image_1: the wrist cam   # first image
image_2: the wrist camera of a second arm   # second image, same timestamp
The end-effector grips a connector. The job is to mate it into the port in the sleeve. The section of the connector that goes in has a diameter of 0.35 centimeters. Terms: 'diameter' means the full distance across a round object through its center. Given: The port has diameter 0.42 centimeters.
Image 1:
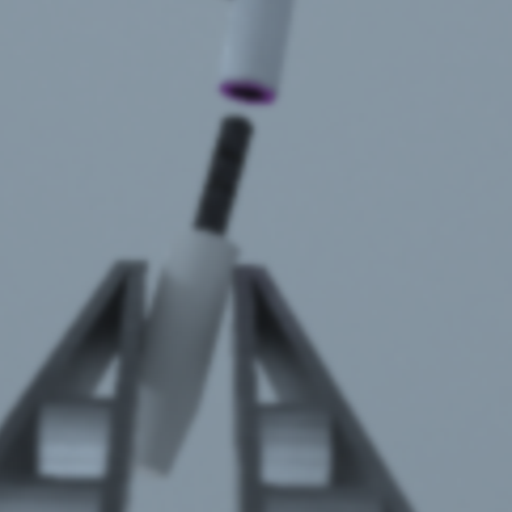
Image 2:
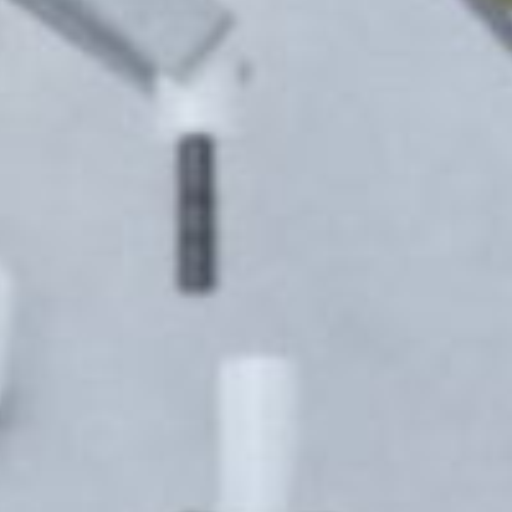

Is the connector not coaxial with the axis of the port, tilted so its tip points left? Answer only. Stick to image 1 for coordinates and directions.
no
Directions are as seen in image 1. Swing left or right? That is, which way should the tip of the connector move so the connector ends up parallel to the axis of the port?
left
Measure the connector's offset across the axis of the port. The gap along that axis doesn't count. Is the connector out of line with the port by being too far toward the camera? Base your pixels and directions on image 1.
Yes
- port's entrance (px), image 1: (247, 93)
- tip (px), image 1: (239, 119)
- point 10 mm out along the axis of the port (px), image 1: (232, 177)
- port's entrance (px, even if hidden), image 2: (260, 357)
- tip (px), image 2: (196, 293)
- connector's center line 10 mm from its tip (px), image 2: (196, 180)
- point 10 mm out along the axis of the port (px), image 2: (262, 242)
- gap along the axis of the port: 5.4 mm
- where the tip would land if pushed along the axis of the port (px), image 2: (195, 356)
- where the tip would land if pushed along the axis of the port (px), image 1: (248, 73)
